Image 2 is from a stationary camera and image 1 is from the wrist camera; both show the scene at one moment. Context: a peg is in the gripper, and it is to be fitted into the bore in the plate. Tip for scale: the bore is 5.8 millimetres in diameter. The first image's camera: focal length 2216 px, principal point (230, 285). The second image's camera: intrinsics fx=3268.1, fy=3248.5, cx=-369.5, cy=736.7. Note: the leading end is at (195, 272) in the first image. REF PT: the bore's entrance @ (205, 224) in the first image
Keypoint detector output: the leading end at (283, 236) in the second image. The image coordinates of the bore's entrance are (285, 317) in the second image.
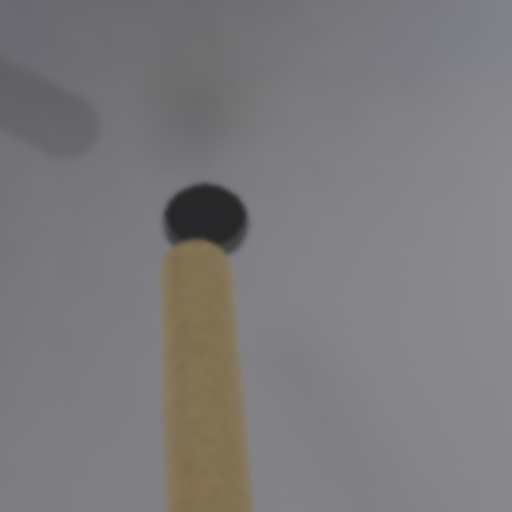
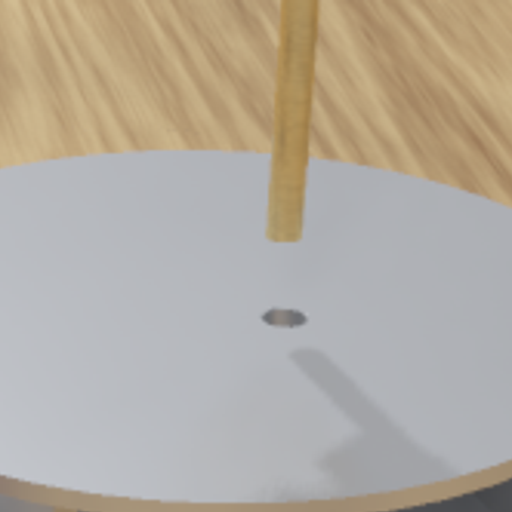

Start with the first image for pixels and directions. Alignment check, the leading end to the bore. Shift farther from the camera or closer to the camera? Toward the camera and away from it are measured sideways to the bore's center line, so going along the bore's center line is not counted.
farther
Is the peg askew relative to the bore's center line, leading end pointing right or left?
left
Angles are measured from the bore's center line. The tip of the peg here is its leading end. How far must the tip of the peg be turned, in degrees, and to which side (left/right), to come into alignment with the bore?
2.4 degrees, right
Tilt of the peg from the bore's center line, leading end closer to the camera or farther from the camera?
closer
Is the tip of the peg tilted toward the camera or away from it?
toward
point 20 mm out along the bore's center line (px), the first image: (202, 358)
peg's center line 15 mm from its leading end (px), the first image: (202, 396)
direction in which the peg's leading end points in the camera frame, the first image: [-0.04, -0.48, 0.88]
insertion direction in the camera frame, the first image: [0.00, -0.43, 0.90]
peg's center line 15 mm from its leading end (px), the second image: (291, 123)
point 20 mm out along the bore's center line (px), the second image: (295, 174)
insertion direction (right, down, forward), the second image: [0.04, 0.85, 0.53]
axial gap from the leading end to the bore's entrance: 1.22 cm
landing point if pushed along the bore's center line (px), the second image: (277, 323)
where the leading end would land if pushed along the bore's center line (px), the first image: (198, 196)
